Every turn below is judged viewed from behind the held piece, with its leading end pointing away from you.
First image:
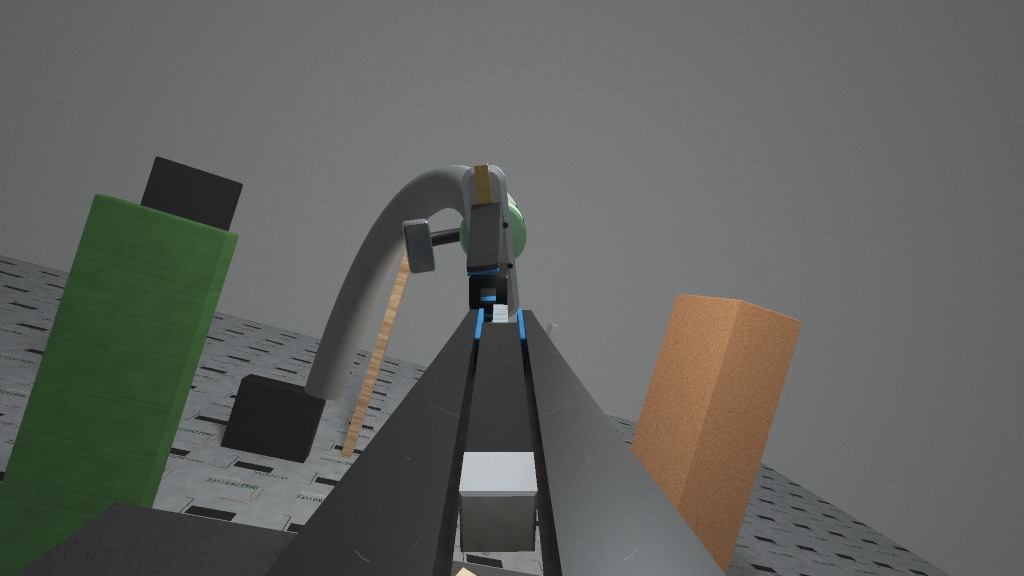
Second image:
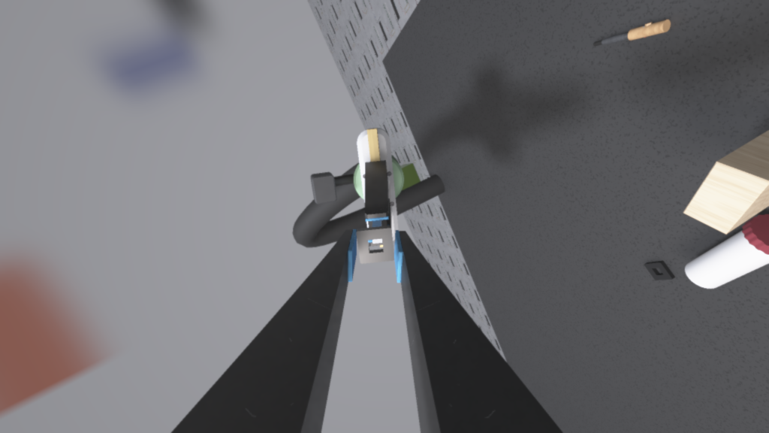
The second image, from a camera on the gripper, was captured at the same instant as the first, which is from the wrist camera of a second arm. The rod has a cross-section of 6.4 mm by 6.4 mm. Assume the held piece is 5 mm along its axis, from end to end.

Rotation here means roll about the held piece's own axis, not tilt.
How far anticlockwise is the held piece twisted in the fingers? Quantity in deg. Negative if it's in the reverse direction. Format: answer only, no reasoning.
7.5
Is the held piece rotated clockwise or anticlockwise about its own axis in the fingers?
Anticlockwise
